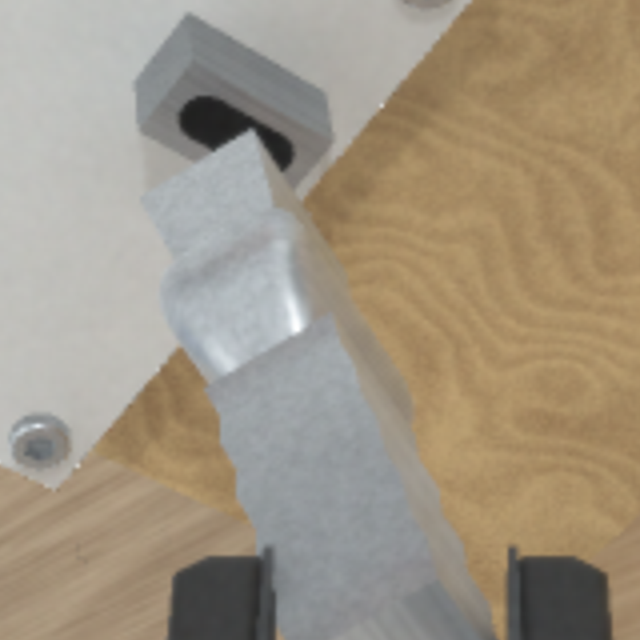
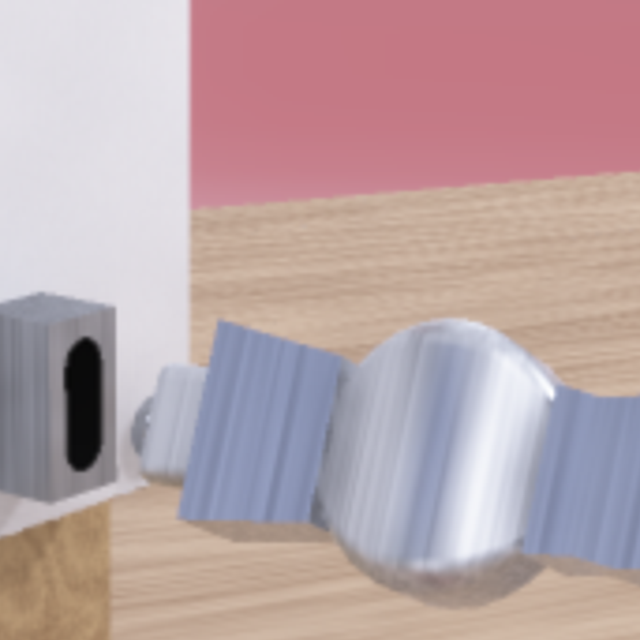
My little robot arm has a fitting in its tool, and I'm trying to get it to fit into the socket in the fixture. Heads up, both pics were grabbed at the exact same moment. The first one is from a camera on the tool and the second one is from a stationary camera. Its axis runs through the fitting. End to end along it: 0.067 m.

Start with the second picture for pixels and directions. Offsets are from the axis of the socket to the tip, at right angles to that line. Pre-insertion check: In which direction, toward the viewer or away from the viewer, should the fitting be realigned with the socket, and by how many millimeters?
Away from the viewer, 1.3 mm
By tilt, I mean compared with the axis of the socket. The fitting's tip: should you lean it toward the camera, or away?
away
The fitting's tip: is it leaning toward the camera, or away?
toward
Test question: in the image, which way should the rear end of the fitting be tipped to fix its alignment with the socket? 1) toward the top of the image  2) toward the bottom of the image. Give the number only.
2
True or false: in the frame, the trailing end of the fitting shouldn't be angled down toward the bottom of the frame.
False
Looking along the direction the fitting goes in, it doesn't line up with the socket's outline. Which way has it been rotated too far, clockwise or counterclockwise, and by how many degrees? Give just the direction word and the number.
clockwise 25
